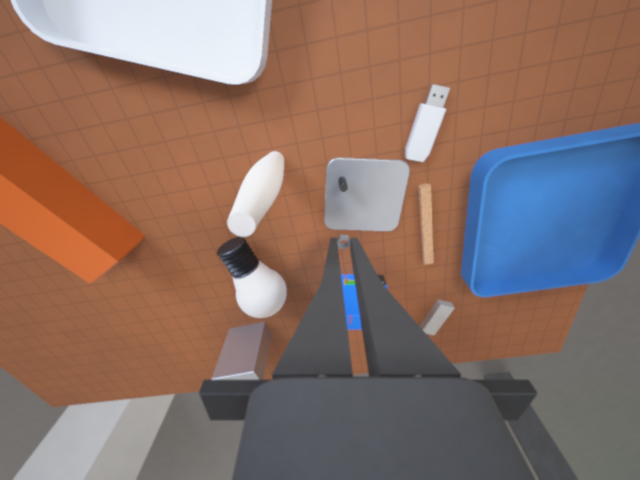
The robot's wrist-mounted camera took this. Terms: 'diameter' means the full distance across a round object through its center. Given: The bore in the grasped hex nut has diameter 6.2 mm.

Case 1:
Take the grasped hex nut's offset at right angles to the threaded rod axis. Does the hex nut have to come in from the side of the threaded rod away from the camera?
Yes
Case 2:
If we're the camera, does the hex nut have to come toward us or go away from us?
toward us
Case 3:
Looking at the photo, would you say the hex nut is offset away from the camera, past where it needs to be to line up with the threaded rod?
Yes
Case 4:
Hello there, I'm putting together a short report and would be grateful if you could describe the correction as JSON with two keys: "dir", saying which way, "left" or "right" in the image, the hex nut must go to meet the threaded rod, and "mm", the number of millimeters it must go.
{"dir": "right", "mm": 6.8}
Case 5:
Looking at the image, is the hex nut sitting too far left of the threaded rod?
Yes
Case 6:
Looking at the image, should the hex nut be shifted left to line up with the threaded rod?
No
